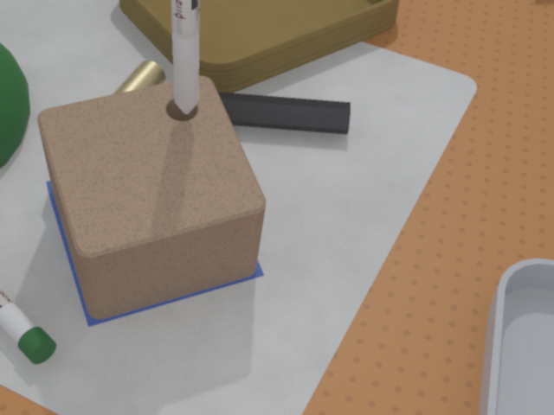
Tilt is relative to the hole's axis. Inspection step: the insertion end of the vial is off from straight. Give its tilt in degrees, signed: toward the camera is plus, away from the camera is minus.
-4°
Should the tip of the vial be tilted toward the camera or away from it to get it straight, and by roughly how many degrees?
Toward the camera, 4°
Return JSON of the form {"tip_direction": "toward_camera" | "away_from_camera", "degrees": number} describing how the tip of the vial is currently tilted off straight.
{"tip_direction": "away_from_camera", "degrees": 4}
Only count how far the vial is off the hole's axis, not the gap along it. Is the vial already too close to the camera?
Yes
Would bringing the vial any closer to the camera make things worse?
Yes
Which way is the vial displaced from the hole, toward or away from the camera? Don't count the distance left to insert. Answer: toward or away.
toward
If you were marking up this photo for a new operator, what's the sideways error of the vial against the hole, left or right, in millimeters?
Right, 1.6 mm
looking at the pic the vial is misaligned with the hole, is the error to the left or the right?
to the right
